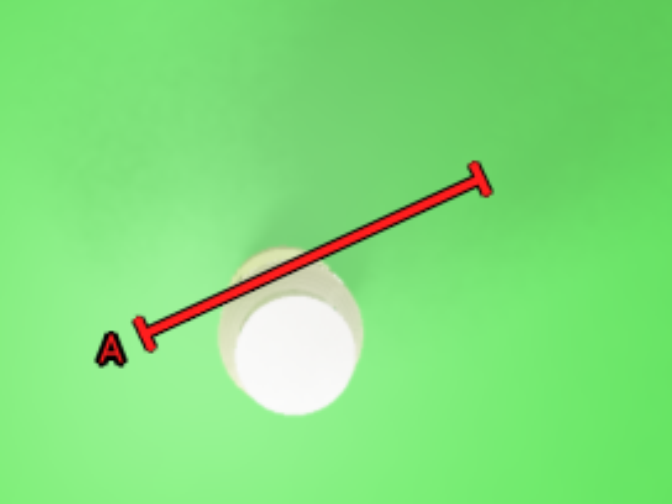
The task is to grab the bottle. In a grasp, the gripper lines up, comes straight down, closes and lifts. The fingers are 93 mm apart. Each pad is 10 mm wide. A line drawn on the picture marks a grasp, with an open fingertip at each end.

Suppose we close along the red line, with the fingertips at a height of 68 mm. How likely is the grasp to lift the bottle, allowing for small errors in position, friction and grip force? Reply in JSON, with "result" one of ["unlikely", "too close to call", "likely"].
{"result": "unlikely"}
